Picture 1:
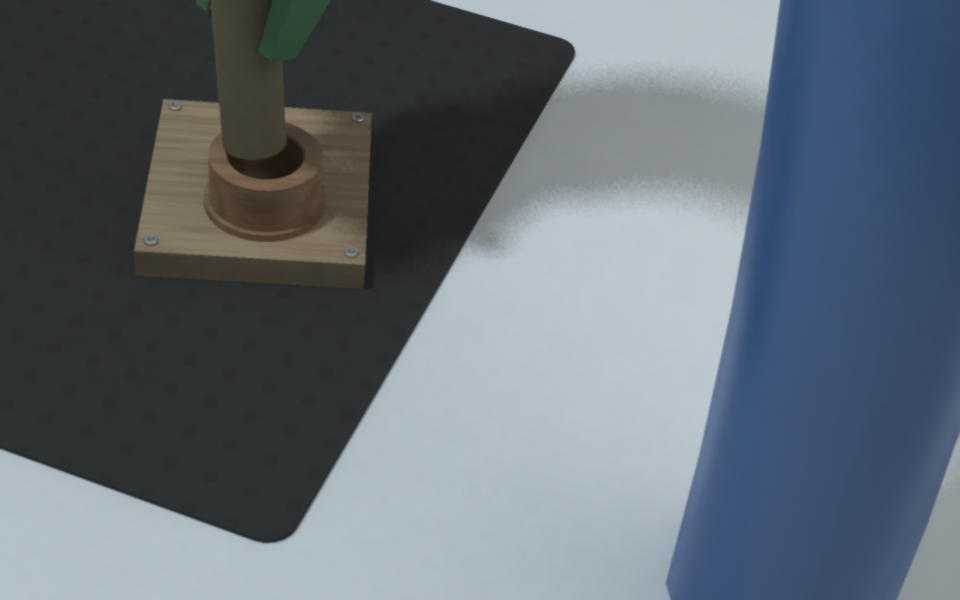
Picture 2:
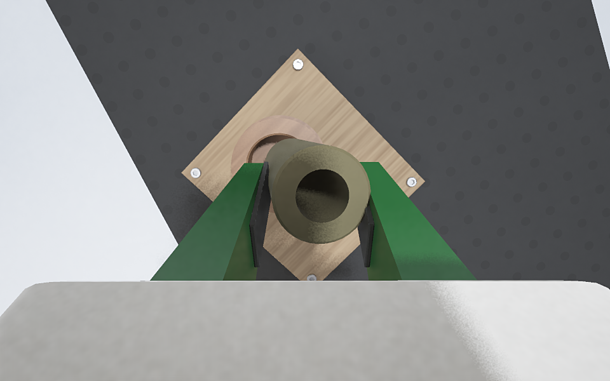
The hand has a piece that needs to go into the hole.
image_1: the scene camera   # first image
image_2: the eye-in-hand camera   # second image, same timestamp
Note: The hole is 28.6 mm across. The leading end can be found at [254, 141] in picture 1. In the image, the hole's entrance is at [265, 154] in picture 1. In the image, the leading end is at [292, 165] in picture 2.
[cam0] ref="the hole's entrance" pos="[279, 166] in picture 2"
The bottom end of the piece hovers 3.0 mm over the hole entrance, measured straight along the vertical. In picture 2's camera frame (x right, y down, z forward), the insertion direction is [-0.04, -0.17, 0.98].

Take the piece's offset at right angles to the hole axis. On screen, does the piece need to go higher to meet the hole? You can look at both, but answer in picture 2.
No
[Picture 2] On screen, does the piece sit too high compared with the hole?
Yes
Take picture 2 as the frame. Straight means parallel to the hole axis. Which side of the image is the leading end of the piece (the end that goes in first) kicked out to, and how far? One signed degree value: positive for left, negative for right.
5°
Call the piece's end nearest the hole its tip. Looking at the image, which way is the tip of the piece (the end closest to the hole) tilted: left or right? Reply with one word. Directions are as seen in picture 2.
left
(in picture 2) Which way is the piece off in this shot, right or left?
It's off to the right.
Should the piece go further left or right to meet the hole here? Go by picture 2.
left
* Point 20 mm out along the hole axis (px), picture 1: [266, 112]
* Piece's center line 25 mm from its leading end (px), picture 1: [250, 85]
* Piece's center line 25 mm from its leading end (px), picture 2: [298, 172]
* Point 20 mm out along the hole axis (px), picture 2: [277, 172]
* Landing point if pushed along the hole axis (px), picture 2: [292, 165]
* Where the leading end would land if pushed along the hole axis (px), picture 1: [254, 147]
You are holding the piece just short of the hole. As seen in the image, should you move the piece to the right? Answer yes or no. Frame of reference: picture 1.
Yes
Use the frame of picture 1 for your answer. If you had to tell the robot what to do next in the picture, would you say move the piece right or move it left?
I'd say move it right.
